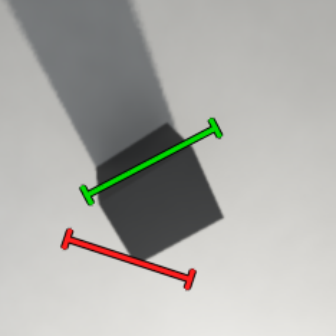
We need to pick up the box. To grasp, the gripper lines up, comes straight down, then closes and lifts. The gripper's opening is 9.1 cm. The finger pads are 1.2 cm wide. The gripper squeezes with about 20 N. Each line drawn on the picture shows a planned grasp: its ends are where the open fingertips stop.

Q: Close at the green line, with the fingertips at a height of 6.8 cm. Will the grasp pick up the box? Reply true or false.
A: true
